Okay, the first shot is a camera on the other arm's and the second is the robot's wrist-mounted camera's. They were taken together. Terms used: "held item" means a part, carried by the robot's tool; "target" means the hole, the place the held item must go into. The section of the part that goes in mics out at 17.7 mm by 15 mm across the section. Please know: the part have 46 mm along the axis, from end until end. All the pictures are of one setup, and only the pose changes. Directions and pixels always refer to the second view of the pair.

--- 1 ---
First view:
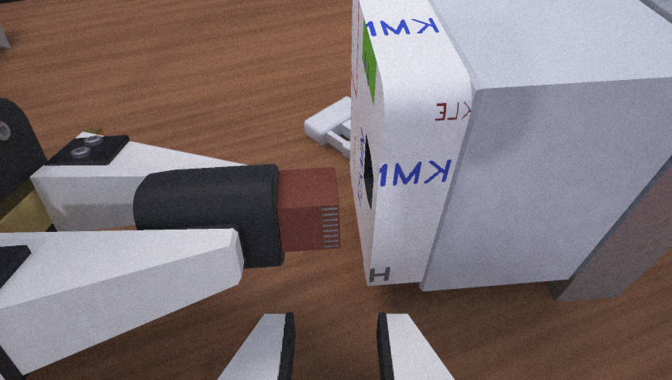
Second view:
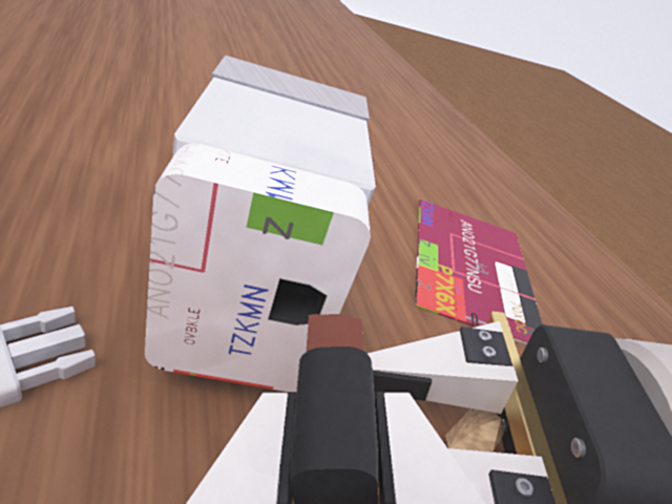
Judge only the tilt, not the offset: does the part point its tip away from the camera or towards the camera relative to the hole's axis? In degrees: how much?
0°

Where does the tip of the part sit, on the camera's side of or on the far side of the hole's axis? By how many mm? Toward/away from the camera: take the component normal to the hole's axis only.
2.2 mm to the far side

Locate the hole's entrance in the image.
(297, 304)

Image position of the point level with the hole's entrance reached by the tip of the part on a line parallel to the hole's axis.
(337, 311)

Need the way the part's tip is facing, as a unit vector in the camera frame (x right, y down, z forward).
[0.01, -0.61, 0.79]

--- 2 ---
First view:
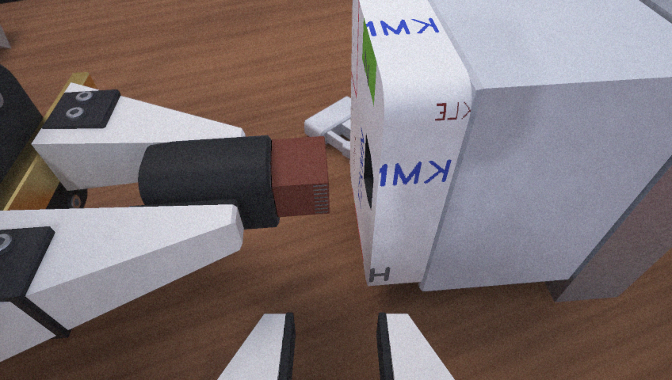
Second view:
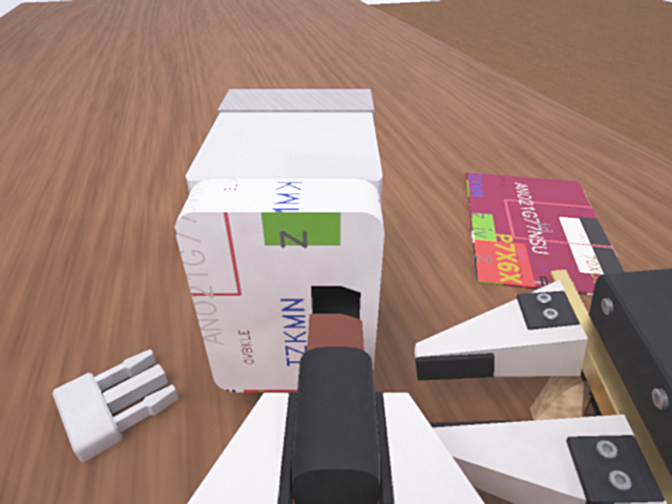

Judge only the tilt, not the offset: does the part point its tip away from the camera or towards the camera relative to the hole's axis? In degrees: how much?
0°

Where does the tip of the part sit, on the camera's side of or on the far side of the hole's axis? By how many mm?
0.0 mm

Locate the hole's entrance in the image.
(336, 307)

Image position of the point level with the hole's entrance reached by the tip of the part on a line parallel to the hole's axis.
(335, 307)

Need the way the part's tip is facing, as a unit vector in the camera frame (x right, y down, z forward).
[0.00, -0.61, 0.79]
